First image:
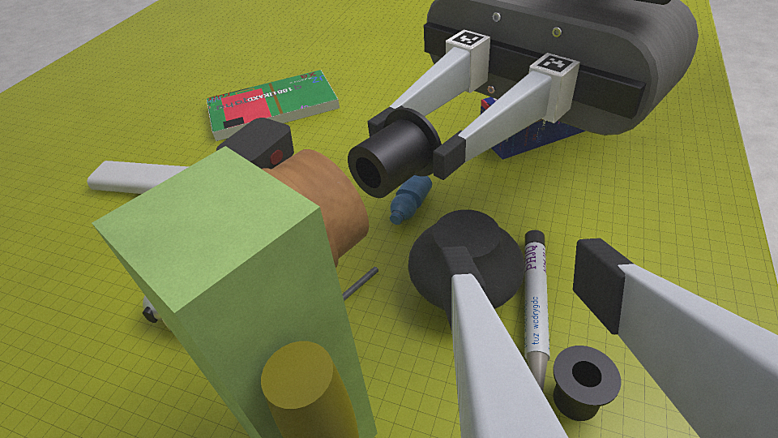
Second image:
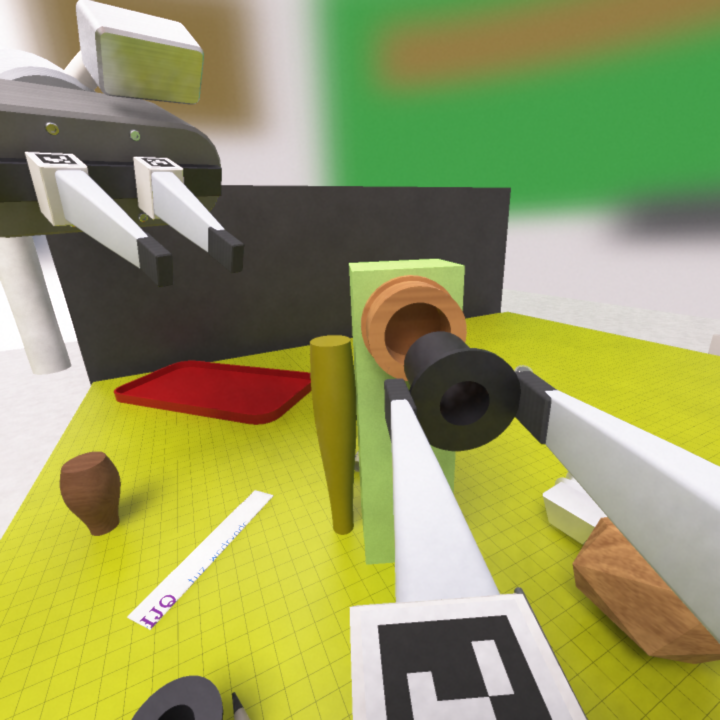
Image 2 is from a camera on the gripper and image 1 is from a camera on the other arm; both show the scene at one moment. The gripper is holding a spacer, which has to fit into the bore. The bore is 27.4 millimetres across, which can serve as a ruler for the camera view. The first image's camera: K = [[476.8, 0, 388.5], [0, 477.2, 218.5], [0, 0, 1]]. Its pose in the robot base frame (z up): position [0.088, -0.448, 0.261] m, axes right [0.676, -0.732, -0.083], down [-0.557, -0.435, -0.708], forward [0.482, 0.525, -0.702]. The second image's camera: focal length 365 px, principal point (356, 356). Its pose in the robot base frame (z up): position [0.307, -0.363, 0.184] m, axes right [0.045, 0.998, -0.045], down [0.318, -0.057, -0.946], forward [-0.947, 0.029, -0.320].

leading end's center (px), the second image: (436, 363)
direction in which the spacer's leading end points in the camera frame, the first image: [-0.67, 0.52, -0.53]
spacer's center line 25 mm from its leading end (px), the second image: (460, 397)

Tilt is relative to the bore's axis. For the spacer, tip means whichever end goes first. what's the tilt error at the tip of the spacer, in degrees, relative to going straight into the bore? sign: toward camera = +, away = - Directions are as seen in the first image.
+3°

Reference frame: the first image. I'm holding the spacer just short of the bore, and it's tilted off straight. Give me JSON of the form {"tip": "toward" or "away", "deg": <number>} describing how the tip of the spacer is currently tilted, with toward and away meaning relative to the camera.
{"tip": "toward", "deg": 3}
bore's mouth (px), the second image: (417, 335)
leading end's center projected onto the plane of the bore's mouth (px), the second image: (423, 345)

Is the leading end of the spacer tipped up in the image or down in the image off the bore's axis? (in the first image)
up

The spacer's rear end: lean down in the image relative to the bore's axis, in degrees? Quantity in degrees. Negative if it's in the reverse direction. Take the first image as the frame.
2
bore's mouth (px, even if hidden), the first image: (330, 196)
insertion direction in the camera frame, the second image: [-0.05, -0.32, 0.95]
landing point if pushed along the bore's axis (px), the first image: (328, 201)
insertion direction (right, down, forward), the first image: [-0.68, 0.56, -0.48]

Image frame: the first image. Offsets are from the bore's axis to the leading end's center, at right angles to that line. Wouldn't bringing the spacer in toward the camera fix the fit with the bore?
Yes

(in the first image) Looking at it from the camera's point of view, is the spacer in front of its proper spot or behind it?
behind
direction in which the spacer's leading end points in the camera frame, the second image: [-0.06, -0.38, 0.92]
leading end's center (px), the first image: (368, 172)

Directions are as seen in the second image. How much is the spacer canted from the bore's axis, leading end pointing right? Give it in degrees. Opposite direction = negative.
-1
